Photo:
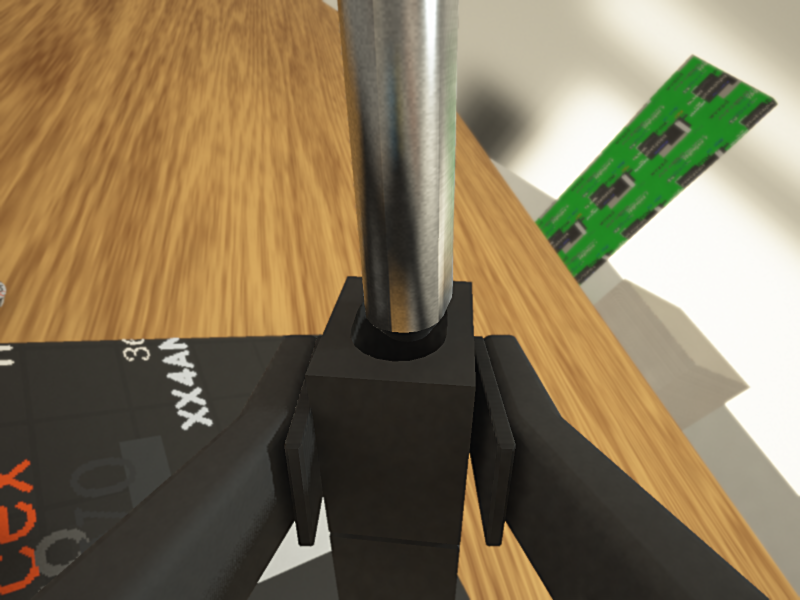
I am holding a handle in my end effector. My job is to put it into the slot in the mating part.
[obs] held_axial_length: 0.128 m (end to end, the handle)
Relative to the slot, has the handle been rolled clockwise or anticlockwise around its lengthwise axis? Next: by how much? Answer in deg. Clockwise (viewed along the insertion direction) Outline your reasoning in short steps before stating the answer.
Across its leading end, its midline runs from (389, 319) to (432, 326)
Matched to the slot, that would run from (388, 322) to (433, 323)
So it's rolled about 12° clockwise
=> clockwise, 12°
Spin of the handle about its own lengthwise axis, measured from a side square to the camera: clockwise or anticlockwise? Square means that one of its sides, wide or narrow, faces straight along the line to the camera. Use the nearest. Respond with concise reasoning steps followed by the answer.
Across its leading end, its midline runs from (389, 319) to (432, 326)
Square to the camera, that would run from (388, 323) to (433, 322)
So it's rolled about 18° clockwise
=> clockwise
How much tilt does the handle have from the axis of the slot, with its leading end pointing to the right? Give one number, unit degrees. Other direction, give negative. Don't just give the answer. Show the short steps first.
Leading end at (410, 322)
30 mm back along its center line: (404, 120)
If it were straight, that would be at (411, 121)
The difference has a component of 6.9 px to the left
At about 8.13 px/mm, that's 6.9 / 8.13 = 0.8 mm
Its tail end leans asin(0.8 / 30) = 2° that way, so its leading end points to the right
=> 2
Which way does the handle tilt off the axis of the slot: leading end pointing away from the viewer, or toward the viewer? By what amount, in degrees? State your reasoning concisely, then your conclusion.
If it were straight, the handle would be seen about 56° from end-on
It's seen about 56° from end-on
Its tail end leans 56 - 56 = 0°
=> 0°
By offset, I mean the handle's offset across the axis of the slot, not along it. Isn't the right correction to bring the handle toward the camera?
No
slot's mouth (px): (400, 321)
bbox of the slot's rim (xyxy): [350, 290, 447, 361]
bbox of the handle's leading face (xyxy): [385, 305, 435, 341]
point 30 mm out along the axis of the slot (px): (398, 125)
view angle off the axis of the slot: 56°
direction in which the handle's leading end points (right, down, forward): [0.04, 0.85, 0.52]
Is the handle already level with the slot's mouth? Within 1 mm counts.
yes
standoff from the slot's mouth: 0.7 mm
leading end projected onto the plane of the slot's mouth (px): (410, 326)
